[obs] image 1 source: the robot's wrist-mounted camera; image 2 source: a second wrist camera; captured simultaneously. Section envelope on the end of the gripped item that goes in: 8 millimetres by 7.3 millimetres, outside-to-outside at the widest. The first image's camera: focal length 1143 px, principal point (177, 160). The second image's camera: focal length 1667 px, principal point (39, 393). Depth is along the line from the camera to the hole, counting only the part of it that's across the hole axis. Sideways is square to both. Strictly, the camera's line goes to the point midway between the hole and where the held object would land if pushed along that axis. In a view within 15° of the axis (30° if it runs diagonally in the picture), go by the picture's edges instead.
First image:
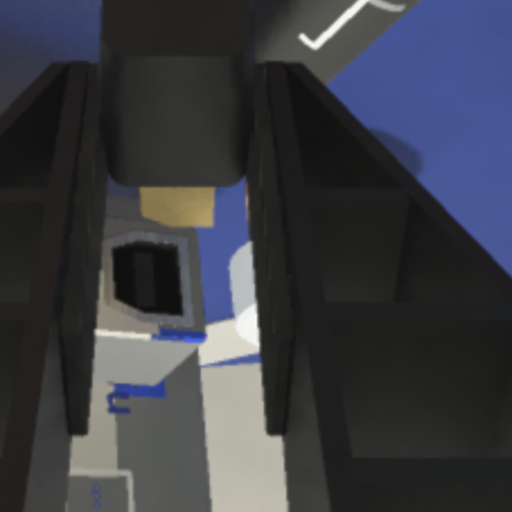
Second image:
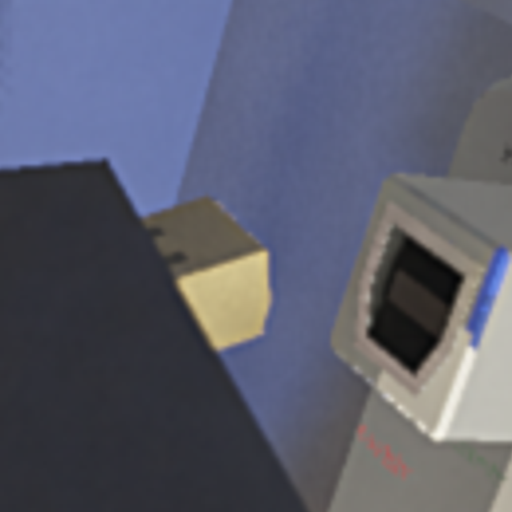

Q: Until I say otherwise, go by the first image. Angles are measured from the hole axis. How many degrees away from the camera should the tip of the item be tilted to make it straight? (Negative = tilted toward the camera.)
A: -15°

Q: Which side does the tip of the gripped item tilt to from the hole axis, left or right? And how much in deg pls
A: 17° right

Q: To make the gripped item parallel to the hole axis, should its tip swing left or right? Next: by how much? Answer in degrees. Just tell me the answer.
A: 17° left

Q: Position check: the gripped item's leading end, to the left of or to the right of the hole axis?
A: Left

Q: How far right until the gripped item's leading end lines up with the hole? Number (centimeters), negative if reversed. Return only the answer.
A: 0.34

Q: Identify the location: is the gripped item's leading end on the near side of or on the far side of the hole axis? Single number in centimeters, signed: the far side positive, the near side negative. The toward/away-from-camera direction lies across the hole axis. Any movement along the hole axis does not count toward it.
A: 0.36
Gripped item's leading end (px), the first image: (177, 193)
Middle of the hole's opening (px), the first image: (147, 276)
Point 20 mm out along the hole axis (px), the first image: (222, 192)
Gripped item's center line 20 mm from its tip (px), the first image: (177, 88)
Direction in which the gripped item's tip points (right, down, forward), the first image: [0.00, 0.49, 0.87]
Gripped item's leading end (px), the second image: (241, 267)
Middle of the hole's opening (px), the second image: (409, 302)
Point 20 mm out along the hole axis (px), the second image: (147, 286)
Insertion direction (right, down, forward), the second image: [0.90, 0.03, 0.44]
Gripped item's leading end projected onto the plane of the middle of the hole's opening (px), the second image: (368, 276)
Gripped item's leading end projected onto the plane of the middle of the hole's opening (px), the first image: (141, 235)

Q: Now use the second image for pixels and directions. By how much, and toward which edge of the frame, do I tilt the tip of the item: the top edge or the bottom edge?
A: 21° toward the bottom edge

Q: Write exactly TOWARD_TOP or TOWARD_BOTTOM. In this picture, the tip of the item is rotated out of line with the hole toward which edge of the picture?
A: TOWARD_TOP
